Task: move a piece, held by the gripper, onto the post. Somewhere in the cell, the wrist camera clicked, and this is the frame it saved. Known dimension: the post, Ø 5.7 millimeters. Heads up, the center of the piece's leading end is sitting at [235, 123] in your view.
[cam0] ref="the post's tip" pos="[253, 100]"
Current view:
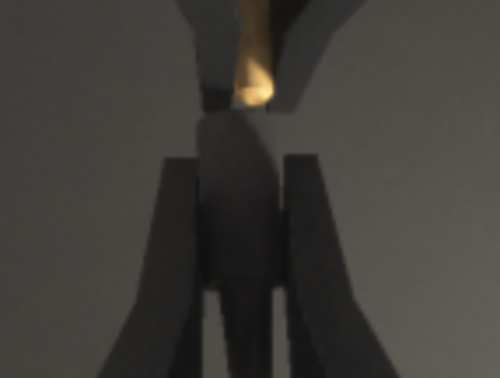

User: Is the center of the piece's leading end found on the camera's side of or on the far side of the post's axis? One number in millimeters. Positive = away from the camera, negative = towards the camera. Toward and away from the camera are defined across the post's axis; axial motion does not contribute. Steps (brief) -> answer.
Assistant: Leading end at [235, 123], post at [253, 100]
Gap along the axis ≈ 2.9 mm
Pushed straight on, it lands at [235, 104]
Its miss has a component of 3.7 px away from the camera
Scale that way ≈ 2.18 px/mm
Offset = 3.7 / 2.18 = 1.7 mm
=> +1.7
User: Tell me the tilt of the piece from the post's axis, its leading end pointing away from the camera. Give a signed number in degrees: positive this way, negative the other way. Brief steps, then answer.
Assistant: If it were straight, the piece would be seen about 72° from end-on
It's seen about 68° from end-on
Its back end leans 72 - 68 = 4° towards the camera, so its leading end points away from the camera
=> +4
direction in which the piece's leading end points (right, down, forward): [-0.05, -0.94, 0.33]
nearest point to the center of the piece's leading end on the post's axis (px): [254, 119]
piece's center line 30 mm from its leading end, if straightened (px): [240, 325]
